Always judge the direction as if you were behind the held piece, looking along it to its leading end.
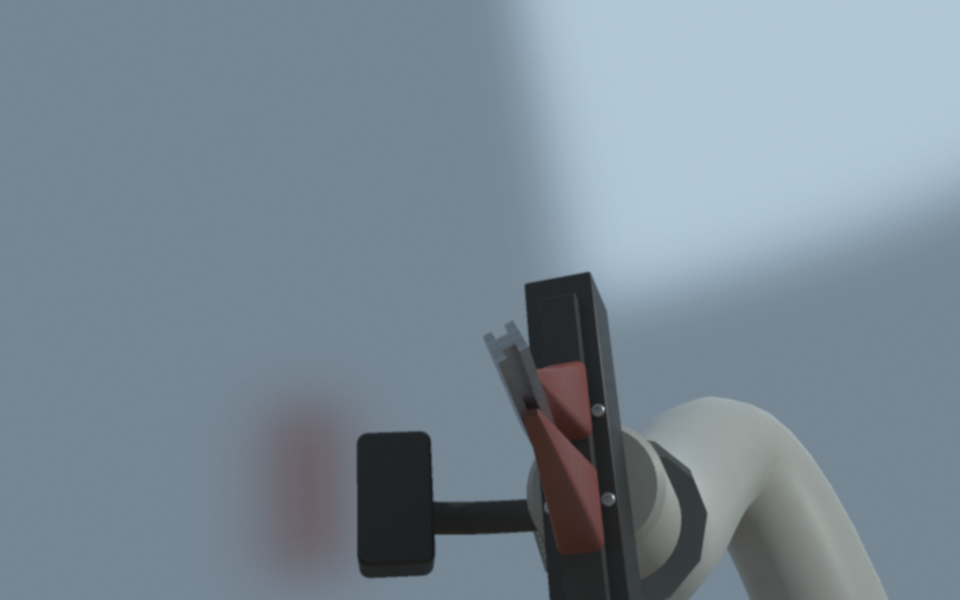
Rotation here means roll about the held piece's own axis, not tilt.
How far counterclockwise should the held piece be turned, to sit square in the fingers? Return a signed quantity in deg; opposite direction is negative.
+23
